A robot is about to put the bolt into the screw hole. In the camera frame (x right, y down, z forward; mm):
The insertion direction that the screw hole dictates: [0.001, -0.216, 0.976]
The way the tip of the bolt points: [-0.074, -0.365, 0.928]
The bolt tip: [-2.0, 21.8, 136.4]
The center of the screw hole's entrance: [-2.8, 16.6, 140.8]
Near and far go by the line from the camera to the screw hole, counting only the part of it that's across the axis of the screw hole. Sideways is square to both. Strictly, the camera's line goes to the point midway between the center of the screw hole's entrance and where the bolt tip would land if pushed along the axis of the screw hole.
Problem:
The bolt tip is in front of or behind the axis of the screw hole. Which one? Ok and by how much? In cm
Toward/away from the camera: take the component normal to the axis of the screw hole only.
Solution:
behind, 0.4 cm
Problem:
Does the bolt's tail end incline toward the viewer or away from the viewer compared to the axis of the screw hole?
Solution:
away
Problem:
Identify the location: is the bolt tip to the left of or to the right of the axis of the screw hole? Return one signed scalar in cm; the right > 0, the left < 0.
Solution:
0.1
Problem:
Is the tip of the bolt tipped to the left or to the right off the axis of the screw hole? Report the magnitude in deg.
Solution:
left, 4.7 degrees
